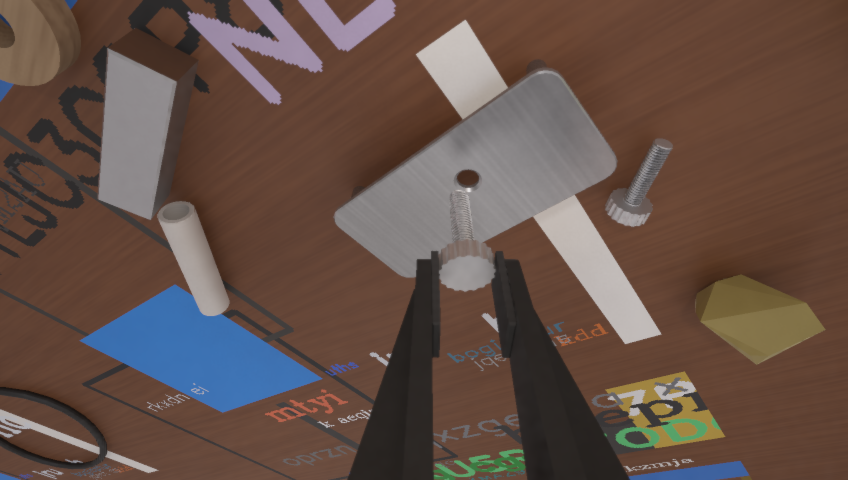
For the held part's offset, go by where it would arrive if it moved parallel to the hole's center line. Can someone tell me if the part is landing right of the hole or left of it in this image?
It's landing left of it.
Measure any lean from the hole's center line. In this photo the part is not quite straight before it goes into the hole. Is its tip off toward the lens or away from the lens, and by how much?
Toward the lens, 3°
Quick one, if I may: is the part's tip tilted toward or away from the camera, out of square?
Toward
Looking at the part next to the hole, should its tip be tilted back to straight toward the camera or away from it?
Its tip should be tilted back away from the camera.
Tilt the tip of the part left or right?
Right
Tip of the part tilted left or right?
Left
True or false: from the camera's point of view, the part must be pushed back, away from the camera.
True
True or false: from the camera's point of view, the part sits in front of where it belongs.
True
